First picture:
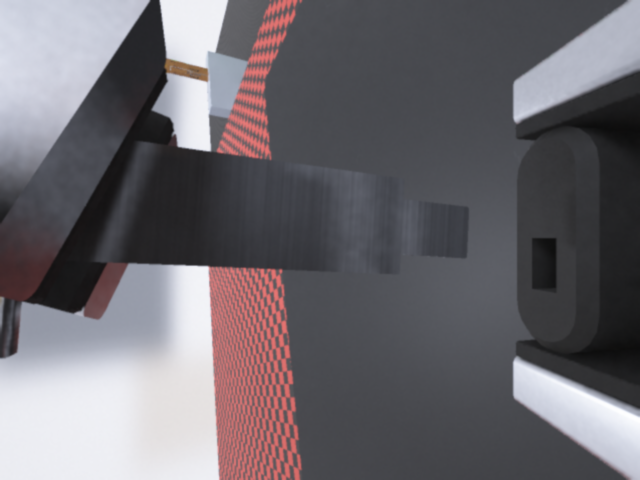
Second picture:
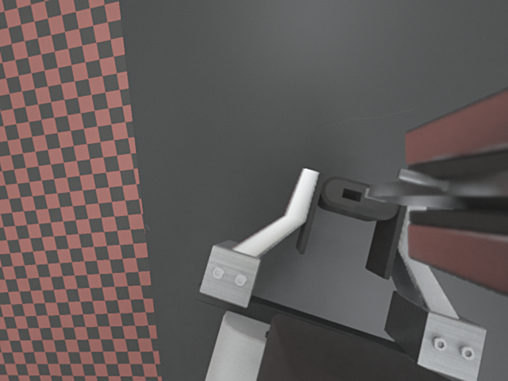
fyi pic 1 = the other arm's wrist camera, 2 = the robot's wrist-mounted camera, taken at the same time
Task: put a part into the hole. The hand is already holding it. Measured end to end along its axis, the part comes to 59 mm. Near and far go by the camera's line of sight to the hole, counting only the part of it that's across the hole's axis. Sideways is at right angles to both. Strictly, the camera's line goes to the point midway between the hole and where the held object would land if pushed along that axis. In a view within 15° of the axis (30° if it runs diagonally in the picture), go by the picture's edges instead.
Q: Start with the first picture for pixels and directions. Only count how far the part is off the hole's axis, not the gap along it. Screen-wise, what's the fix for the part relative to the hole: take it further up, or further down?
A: Take it further down on the screen.
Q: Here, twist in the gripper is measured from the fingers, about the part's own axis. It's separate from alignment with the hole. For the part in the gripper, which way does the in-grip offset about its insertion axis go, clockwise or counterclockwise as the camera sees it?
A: clockwise
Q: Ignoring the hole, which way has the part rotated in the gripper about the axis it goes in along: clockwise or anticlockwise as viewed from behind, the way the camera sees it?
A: clockwise
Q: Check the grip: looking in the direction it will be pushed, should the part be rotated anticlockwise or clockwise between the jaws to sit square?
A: It should be rotated anticlockwise between the jaws.
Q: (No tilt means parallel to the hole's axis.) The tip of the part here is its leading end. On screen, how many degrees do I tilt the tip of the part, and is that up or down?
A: 3.7°, up
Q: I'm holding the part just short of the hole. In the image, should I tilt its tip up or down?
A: Up
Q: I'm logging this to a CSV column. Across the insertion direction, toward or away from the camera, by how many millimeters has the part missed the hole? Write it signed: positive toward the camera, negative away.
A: 0.7
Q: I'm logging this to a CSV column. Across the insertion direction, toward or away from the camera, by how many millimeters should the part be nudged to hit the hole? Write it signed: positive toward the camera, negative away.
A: -0.7
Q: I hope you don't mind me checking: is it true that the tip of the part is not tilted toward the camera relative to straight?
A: Yes
